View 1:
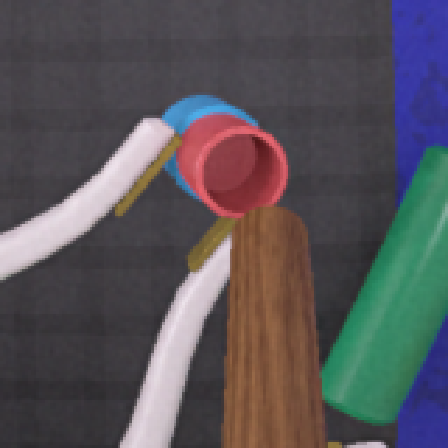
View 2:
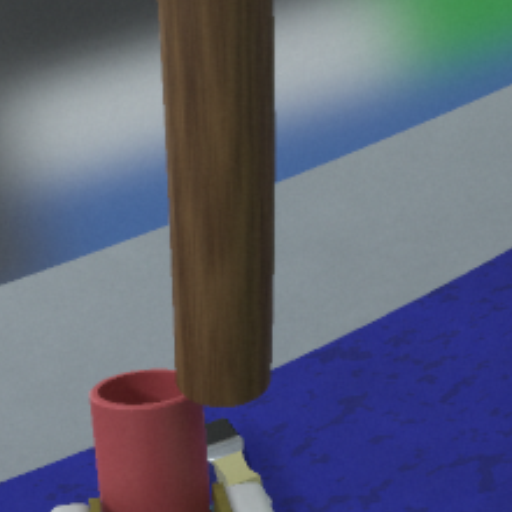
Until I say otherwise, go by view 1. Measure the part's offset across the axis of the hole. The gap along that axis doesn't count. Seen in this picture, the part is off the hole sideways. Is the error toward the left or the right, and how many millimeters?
Toward the right, 5 mm

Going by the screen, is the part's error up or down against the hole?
The error is down on the screen.

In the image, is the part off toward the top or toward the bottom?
Bottom

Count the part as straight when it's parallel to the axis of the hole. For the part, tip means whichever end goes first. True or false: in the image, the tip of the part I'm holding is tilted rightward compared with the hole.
True

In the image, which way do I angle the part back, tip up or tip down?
Tip down
